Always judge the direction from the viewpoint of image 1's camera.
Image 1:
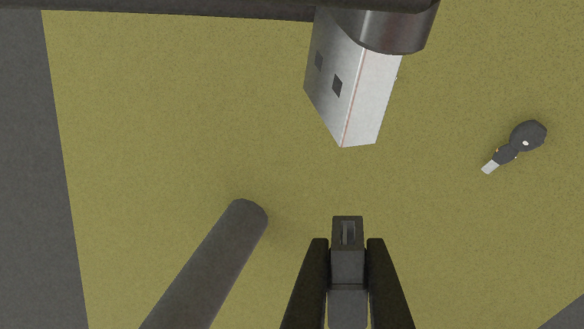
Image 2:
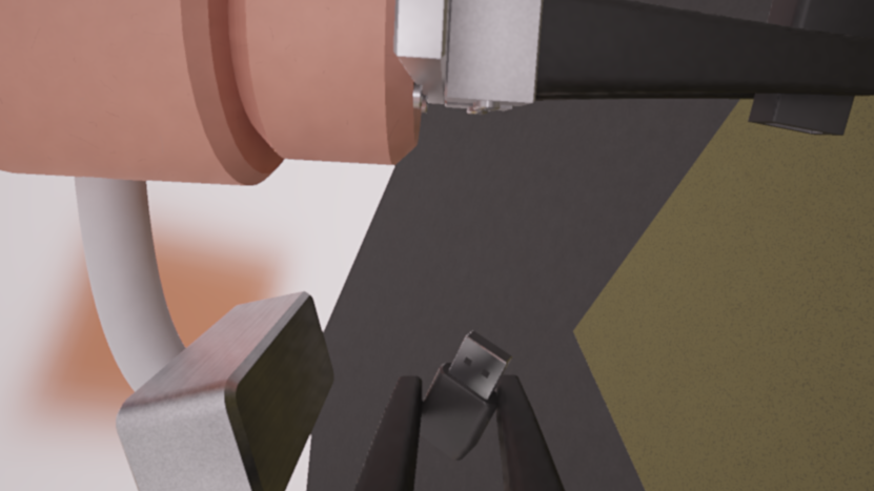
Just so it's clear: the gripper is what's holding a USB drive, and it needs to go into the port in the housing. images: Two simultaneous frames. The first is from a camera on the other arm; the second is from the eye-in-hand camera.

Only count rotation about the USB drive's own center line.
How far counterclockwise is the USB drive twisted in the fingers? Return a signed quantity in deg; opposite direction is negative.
28
